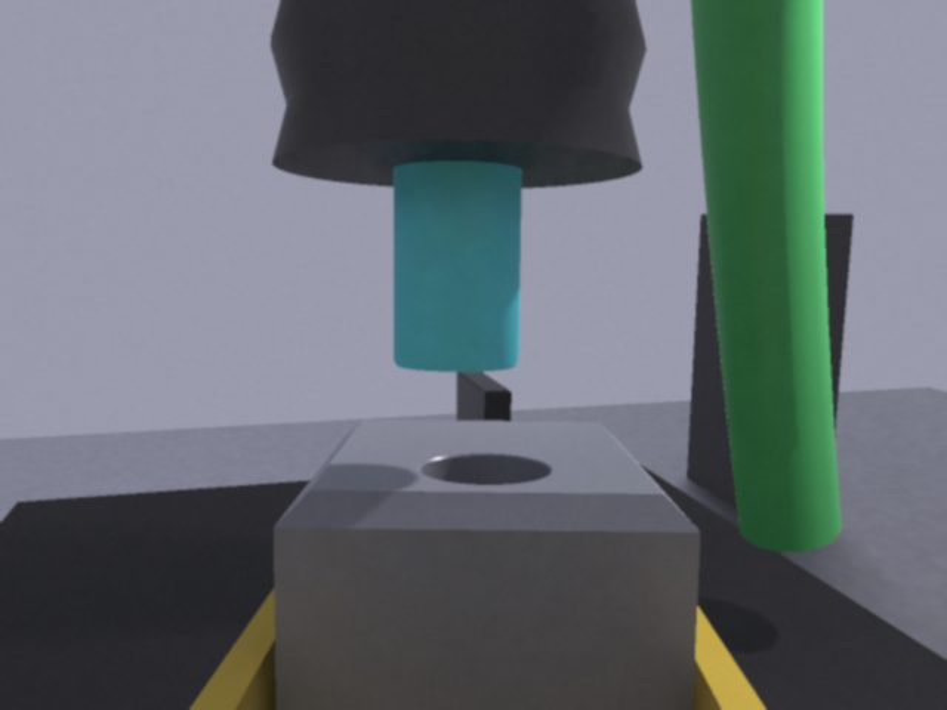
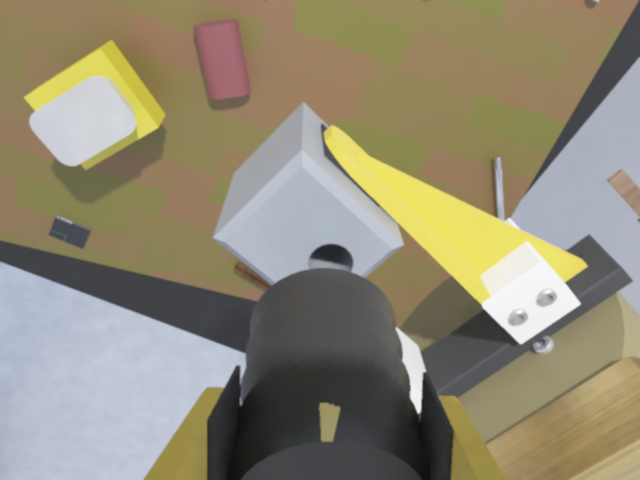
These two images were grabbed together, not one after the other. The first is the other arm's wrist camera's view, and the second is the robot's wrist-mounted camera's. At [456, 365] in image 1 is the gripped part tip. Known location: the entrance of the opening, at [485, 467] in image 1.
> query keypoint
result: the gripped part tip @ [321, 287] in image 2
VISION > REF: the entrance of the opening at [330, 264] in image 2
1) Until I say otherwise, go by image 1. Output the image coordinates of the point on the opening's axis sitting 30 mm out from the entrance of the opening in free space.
[490, 25]
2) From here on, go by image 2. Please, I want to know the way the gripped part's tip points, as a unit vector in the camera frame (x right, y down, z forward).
[-0.01, -0.47, 0.88]
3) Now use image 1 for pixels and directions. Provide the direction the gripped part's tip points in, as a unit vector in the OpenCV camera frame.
[-0.01, 0.99, 0.10]
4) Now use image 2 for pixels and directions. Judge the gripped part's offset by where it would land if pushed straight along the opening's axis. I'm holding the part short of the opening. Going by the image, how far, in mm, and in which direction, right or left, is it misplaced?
2.1 mm, left
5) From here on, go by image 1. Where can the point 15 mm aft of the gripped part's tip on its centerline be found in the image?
[457, 147]
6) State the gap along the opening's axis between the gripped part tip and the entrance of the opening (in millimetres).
7.2
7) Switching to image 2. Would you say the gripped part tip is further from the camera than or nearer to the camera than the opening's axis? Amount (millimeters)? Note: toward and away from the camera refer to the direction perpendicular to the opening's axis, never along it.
0.9 mm further
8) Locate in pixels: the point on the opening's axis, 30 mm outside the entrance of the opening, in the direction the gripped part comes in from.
[337, 362]
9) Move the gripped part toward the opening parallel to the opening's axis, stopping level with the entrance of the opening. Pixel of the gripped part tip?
[320, 268]
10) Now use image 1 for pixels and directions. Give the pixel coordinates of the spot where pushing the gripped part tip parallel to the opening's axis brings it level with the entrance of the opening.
[455, 465]
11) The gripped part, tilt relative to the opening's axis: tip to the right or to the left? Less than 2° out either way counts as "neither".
neither
